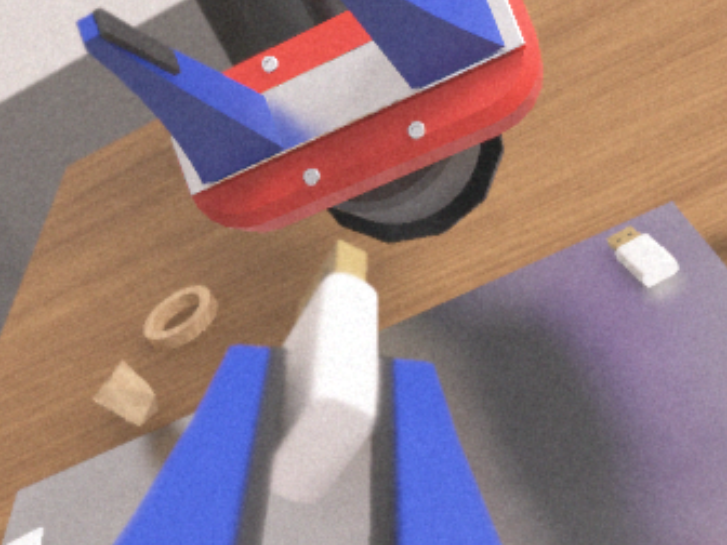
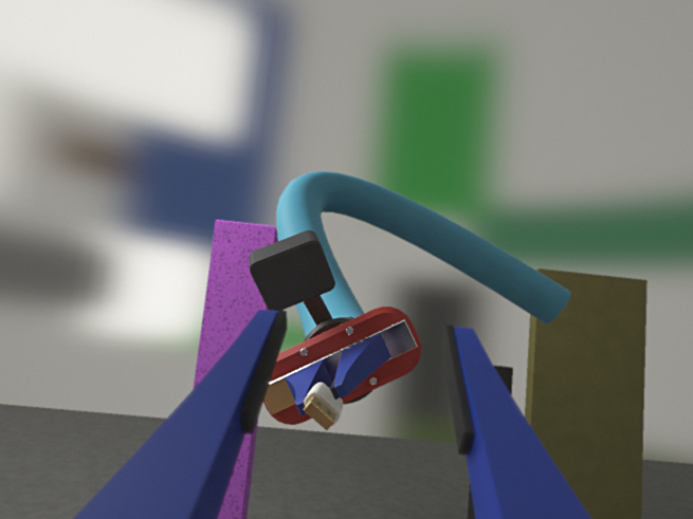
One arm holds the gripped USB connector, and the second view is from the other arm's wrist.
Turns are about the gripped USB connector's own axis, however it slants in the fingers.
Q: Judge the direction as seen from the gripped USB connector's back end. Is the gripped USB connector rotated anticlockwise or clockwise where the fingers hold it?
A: clockwise
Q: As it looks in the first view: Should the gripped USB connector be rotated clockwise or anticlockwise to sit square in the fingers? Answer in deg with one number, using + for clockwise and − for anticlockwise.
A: -24.1
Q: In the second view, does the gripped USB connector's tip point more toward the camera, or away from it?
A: toward
